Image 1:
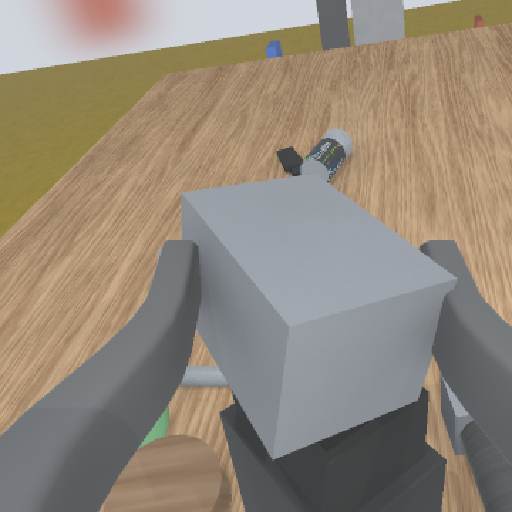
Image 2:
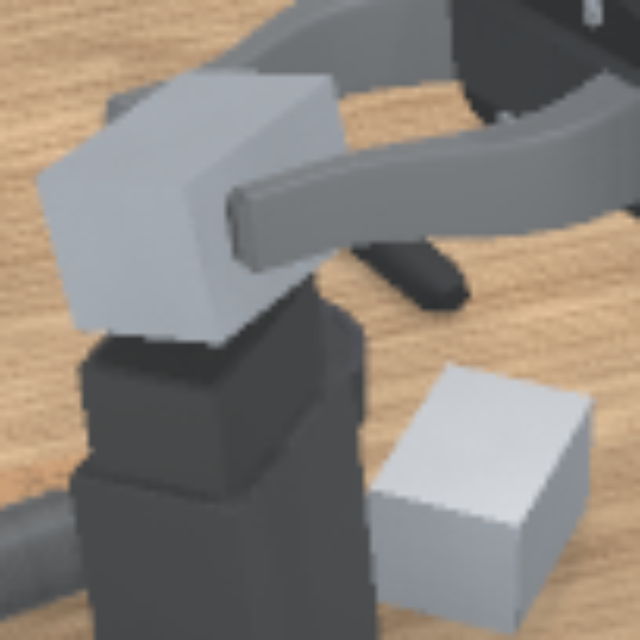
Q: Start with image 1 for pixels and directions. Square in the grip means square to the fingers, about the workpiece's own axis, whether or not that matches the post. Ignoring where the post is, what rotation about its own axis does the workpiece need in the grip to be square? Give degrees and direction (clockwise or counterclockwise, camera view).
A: 28° clockwise

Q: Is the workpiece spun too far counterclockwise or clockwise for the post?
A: Clockwise

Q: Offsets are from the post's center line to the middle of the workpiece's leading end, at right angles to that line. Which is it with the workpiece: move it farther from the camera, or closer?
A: Move it farther from the camera, 3.0 mm.

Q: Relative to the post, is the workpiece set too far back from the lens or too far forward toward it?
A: Too far forward toward the lens, 3.0 mm.

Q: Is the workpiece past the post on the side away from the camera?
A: No

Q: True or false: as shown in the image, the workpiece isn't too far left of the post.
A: False

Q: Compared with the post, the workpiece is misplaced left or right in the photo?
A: Left

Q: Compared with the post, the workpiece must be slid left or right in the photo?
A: Right

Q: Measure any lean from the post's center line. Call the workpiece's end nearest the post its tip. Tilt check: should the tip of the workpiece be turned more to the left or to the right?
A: right

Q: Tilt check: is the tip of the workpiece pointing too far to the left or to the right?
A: left

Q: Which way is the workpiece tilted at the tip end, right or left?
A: Left
